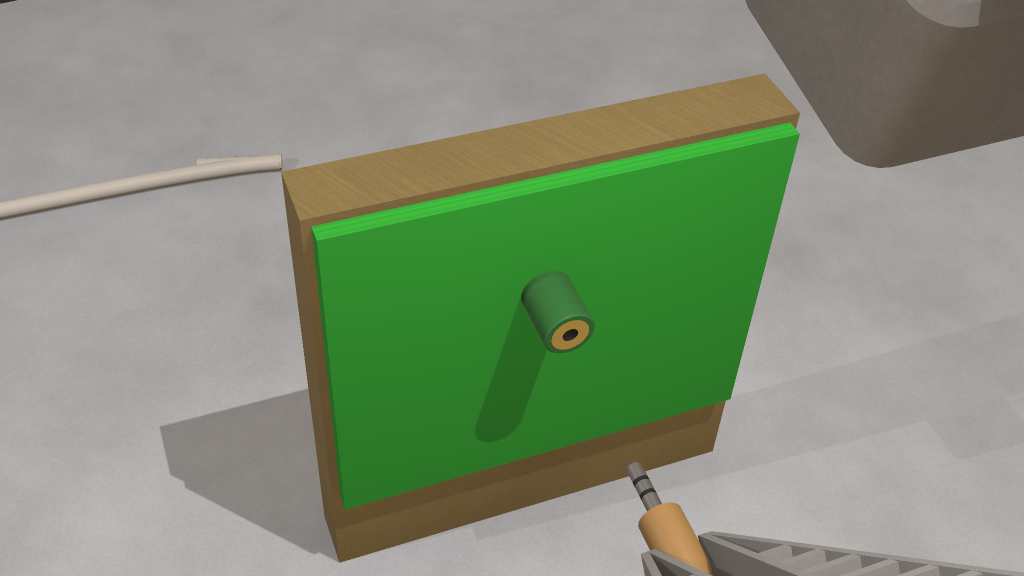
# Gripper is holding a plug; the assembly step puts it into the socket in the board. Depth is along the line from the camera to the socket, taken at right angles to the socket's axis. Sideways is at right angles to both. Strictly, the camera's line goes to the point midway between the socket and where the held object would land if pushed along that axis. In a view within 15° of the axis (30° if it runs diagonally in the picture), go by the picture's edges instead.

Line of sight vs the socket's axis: 53 degrees
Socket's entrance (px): (570, 334)
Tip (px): (632, 465)
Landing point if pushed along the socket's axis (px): (568, 348)
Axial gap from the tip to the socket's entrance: 35 mm
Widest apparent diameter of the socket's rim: 17 px
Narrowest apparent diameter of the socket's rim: 10 px
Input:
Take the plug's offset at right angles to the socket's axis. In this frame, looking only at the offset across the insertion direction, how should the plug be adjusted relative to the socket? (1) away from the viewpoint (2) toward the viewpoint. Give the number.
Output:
2
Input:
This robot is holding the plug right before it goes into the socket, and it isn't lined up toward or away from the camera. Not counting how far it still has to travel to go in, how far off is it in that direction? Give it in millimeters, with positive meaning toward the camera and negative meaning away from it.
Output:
-4 mm
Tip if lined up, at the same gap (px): (635, 451)
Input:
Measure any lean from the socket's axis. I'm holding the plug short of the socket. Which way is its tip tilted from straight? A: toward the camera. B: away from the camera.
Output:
B
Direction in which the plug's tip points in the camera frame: [-0.33, -0.67, 0.67]
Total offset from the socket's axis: 5 mm
